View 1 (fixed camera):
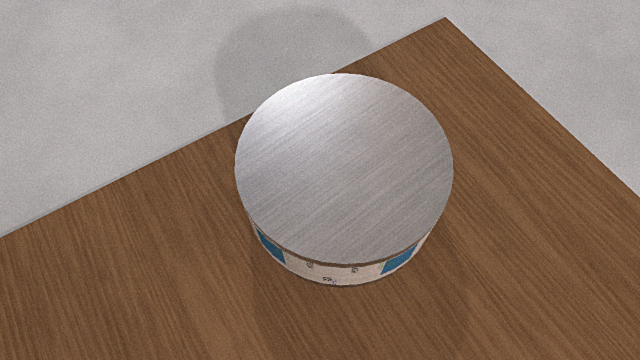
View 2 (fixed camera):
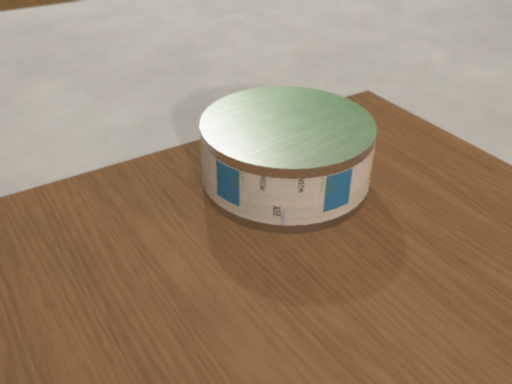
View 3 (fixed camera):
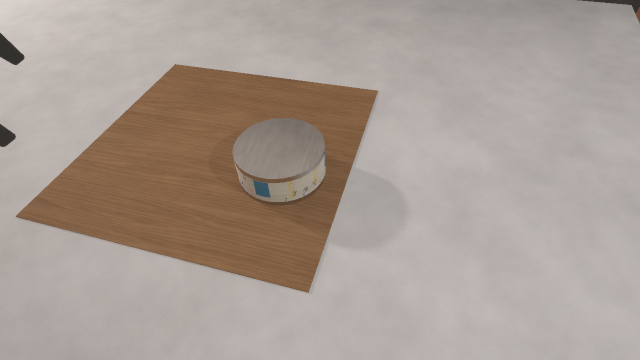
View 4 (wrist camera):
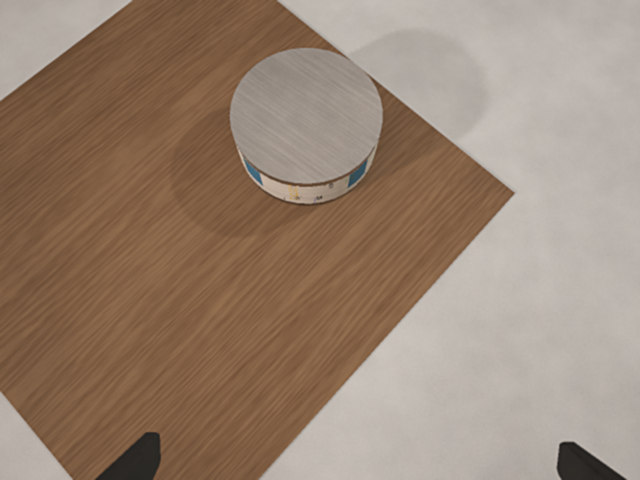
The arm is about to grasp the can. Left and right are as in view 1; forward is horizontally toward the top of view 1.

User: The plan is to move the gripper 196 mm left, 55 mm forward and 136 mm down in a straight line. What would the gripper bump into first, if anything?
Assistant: The can
